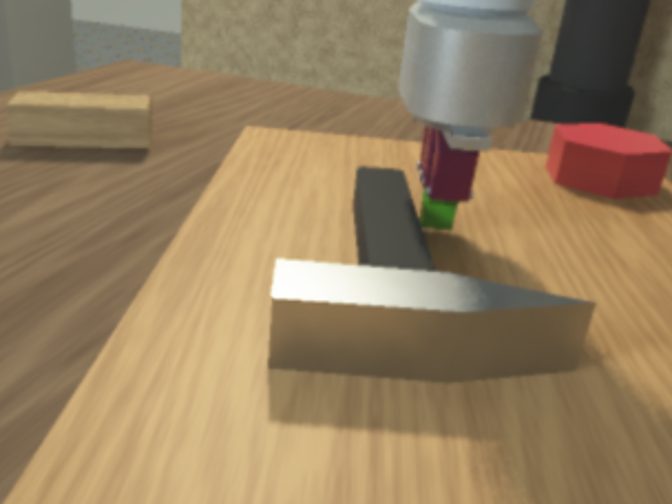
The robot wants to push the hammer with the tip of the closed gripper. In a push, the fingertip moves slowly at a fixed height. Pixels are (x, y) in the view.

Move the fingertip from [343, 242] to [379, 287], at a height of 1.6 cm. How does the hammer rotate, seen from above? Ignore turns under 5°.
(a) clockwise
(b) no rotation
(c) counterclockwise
a
